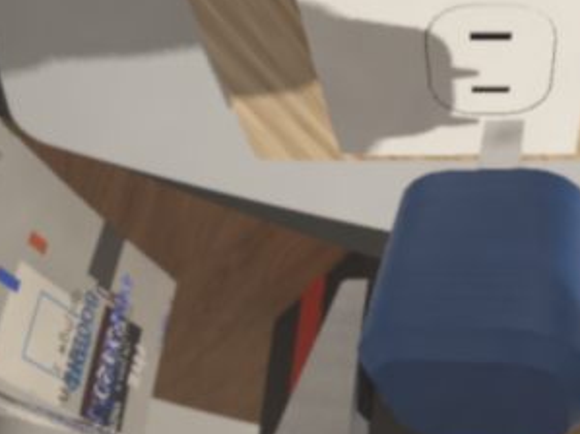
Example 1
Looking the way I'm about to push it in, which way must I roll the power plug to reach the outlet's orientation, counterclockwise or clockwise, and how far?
Clockwise, 9°.

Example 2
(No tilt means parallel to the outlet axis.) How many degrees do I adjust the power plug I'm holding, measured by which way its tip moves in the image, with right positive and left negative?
-6°

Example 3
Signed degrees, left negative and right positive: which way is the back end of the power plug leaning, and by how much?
-6°

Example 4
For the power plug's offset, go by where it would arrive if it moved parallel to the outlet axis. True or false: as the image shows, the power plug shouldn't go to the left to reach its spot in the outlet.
False

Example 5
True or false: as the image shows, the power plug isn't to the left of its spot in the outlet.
True

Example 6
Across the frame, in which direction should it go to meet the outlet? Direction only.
left

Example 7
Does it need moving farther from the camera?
No.

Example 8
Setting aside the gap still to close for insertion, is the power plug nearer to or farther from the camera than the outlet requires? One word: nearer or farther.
farther

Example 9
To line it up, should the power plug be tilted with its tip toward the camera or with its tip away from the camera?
Tilt it 12° with its tip toward the camera.

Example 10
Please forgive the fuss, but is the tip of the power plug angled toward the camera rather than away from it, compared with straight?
No

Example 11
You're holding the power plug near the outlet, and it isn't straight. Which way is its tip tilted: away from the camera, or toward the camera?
away

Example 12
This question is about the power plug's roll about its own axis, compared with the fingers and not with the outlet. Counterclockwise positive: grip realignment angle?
-8°
